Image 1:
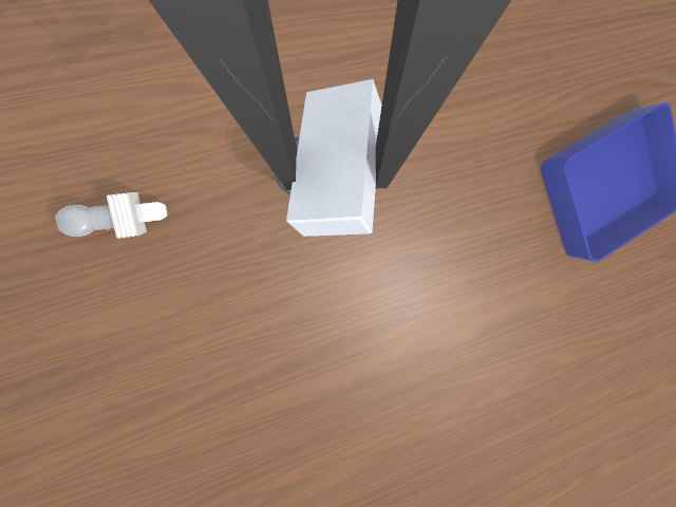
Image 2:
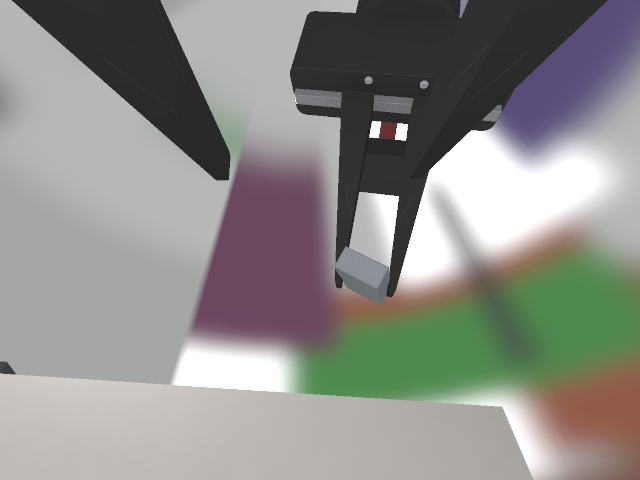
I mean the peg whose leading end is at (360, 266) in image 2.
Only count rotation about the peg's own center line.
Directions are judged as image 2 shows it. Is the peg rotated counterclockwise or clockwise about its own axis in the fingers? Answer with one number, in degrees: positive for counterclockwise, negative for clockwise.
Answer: -19.4
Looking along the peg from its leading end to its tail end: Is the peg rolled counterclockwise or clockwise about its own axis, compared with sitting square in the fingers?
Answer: clockwise
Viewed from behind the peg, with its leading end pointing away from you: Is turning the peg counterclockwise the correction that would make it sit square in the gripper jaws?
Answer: no
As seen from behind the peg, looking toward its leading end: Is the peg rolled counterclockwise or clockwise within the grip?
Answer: counterclockwise
